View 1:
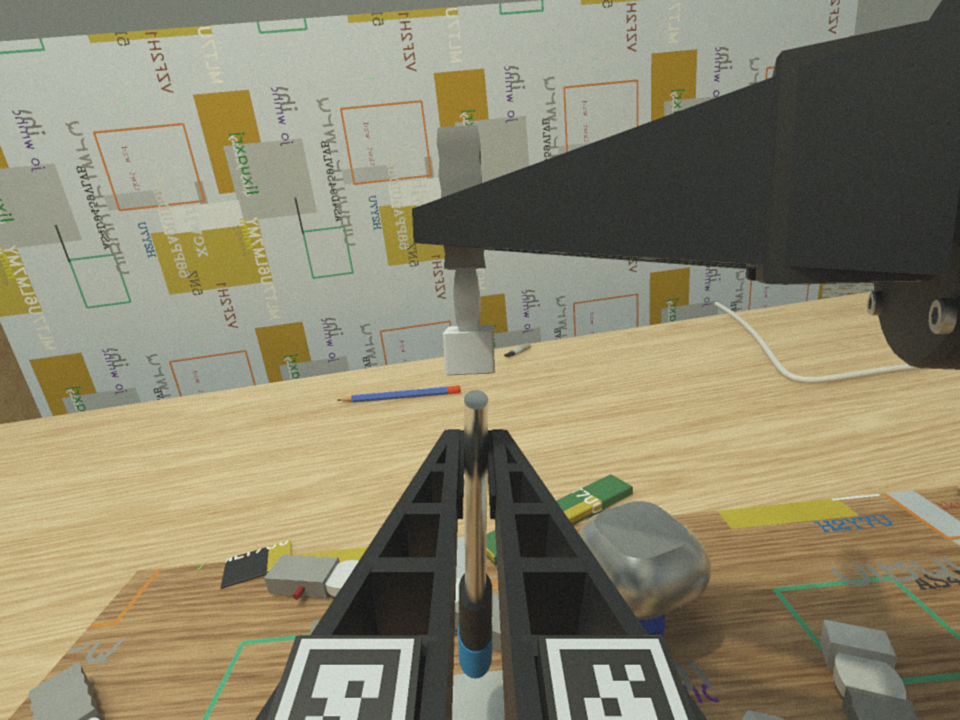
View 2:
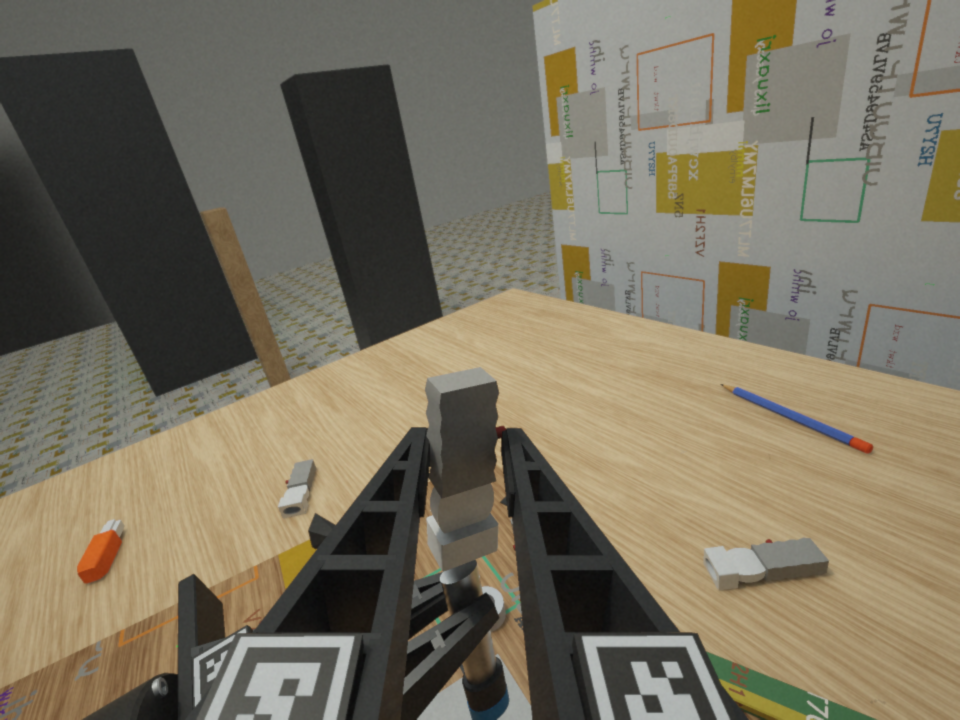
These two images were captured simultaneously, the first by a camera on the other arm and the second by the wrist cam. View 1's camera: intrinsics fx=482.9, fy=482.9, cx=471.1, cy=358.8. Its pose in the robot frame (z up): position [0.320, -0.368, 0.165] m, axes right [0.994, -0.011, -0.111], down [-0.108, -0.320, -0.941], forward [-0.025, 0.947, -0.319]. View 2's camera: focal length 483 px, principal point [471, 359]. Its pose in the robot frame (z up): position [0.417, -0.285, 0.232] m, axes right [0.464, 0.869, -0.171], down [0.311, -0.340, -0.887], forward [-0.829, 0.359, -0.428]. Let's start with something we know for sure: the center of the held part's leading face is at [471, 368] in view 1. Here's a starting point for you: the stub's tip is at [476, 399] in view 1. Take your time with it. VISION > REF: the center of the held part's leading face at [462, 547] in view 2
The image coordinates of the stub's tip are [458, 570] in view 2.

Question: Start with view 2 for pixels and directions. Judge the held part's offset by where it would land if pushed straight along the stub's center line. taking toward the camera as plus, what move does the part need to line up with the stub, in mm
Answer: +2 mm
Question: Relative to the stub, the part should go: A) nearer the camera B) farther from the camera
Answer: A
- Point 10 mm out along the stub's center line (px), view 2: [453, 548]
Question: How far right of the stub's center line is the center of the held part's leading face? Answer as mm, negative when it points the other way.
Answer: 3
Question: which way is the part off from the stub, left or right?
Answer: right
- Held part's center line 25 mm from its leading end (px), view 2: [462, 477]
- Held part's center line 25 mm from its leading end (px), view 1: [466, 265]
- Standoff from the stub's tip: 7 mm
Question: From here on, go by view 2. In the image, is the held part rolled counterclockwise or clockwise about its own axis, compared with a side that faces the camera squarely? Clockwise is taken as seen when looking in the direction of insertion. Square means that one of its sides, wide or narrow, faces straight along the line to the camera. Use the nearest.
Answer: Counterclockwise
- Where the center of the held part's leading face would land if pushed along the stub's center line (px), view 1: [471, 394]
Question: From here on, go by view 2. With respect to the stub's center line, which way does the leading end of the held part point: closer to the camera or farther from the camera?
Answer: Closer
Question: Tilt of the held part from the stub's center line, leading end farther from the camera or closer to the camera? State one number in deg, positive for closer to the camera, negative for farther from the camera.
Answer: 6
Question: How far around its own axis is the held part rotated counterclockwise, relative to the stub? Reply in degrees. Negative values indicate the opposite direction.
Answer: -2
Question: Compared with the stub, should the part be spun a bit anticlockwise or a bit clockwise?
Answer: anticlockwise
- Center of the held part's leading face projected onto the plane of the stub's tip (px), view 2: [465, 562]
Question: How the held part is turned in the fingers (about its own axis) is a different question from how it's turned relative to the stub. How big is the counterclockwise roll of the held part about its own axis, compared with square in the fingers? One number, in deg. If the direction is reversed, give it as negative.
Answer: 25
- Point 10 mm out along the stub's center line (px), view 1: [476, 361]
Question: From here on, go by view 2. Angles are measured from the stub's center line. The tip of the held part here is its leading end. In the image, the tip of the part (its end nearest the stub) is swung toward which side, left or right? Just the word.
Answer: left
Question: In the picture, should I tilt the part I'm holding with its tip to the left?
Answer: No
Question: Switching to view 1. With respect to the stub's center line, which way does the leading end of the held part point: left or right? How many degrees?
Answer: 3 deg right
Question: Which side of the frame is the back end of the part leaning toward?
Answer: Left
